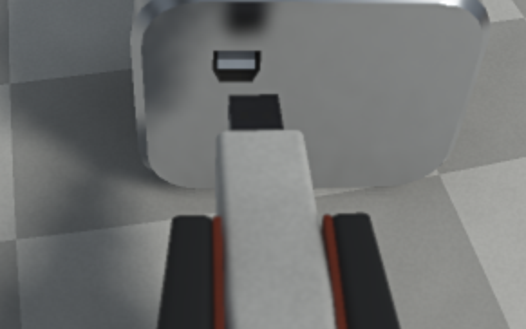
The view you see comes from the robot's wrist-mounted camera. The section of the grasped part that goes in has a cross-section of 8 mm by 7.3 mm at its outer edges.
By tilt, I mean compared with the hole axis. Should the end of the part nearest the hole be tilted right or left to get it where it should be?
right
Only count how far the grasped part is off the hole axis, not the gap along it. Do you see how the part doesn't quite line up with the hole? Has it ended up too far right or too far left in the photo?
It's ended up too far right.
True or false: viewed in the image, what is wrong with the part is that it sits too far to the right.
True
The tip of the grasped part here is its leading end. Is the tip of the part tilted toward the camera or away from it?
away
